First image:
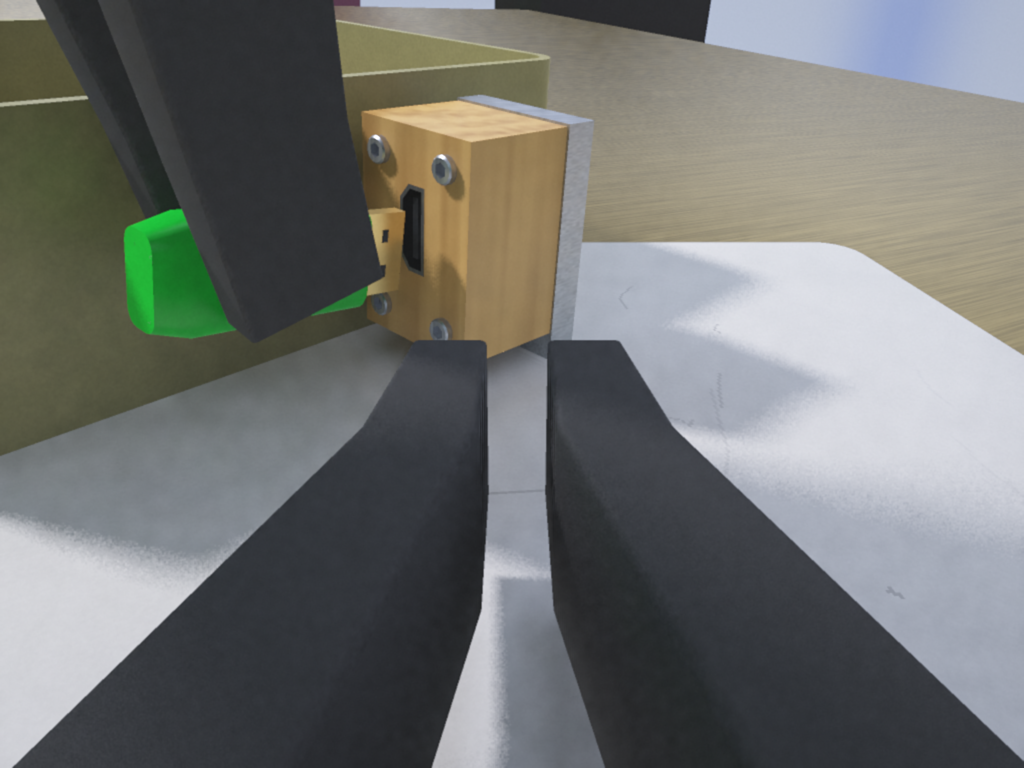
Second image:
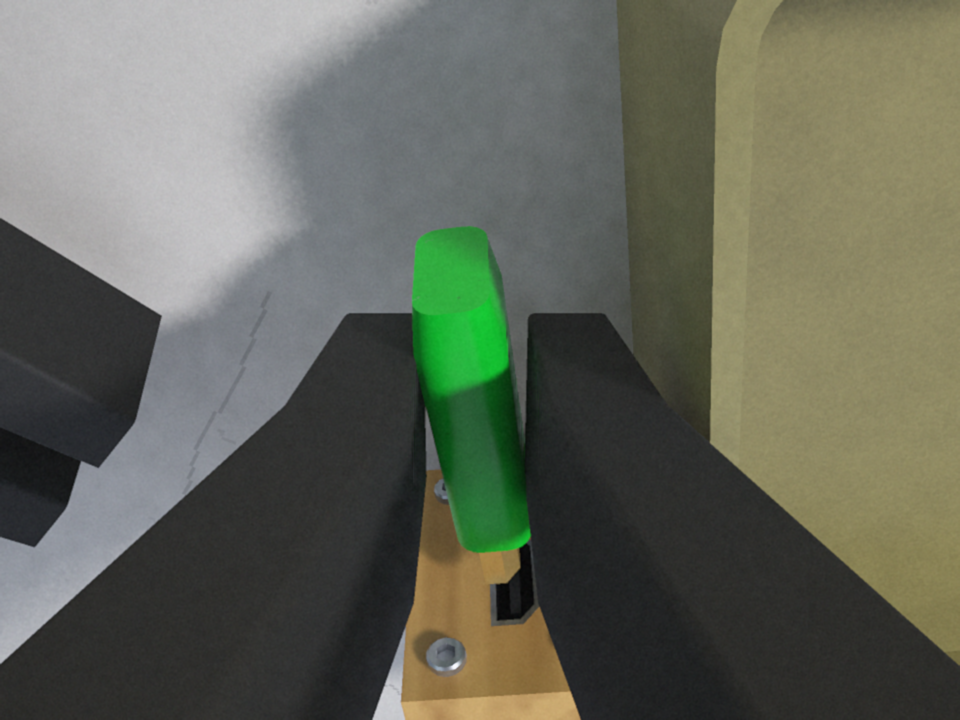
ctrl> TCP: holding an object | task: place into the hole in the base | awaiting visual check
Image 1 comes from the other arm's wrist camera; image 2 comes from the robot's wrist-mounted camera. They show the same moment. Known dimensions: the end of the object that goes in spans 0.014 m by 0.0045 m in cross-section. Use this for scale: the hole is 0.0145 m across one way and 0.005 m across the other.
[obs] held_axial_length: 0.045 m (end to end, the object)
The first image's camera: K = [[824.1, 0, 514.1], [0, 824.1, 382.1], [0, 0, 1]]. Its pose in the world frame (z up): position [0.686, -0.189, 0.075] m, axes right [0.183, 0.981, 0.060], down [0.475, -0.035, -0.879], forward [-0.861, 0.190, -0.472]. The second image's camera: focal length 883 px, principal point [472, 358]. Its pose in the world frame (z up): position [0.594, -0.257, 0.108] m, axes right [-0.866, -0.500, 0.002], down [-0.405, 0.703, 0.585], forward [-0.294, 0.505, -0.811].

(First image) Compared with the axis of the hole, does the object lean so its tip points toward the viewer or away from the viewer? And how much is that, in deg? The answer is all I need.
away, 4 degrees

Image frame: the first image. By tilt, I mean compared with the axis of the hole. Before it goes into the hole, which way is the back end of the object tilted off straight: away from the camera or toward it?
The back end is tilted 4° toward the camera.

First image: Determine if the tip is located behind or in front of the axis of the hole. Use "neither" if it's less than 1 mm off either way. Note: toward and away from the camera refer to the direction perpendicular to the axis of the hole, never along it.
neither

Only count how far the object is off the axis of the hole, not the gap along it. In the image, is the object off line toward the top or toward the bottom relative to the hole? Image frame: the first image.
Toward the bottom

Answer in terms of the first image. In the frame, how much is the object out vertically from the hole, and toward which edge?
2 mm, toward the bottom edge

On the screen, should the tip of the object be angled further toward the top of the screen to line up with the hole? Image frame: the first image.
Yes

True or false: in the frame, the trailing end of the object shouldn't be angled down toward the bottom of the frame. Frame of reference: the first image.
False

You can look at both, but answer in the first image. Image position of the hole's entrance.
[412, 229]

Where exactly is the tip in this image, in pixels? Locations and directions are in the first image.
[394, 247]

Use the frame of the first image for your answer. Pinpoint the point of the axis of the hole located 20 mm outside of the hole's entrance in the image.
[317, 252]

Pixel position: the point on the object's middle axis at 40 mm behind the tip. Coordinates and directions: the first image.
[177, 275]

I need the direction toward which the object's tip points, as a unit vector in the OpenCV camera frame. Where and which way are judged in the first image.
[0.65, -0.22, 0.73]

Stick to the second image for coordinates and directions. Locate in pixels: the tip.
[501, 539]

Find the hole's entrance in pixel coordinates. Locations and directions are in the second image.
[513, 575]

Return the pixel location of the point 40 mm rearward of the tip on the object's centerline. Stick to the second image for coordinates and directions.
[458, 309]

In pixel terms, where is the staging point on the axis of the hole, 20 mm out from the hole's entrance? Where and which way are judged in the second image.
[501, 467]

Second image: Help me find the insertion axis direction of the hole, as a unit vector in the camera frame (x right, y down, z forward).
[0.10, 0.81, 0.58]

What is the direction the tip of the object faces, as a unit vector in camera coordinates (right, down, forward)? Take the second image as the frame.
[0.13, 0.73, 0.67]

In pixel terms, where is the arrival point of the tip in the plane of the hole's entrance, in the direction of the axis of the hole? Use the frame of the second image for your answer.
[504, 564]

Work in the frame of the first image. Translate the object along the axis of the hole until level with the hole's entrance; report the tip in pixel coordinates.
[416, 242]
